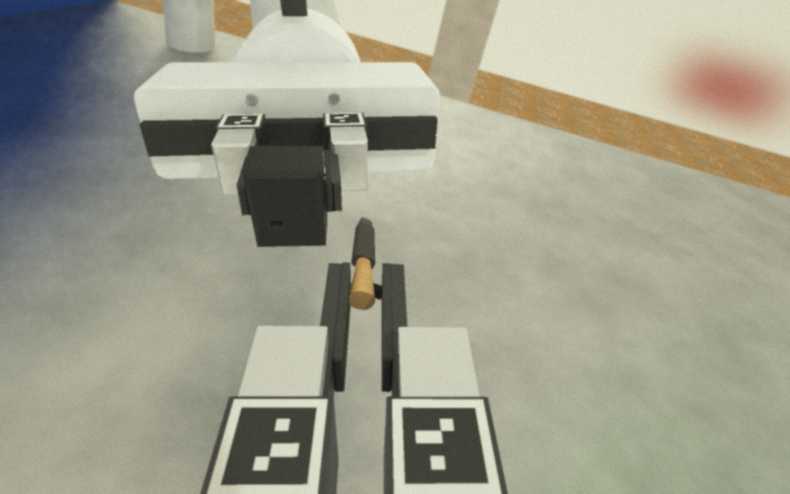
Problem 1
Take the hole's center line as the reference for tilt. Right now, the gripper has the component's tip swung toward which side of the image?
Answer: Right
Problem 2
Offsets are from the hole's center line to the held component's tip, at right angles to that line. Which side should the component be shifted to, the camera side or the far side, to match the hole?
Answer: The far side, 11 mm.
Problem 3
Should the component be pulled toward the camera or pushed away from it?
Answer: pushed
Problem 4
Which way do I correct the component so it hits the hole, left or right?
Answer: left
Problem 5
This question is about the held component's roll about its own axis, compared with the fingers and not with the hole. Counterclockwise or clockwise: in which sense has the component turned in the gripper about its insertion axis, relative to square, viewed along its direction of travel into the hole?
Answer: Clockwise
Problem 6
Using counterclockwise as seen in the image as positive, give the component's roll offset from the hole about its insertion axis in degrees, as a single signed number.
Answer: -23
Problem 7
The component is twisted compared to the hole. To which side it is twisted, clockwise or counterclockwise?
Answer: Clockwise
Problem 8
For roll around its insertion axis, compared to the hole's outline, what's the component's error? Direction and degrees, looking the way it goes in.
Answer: Clockwise 23°
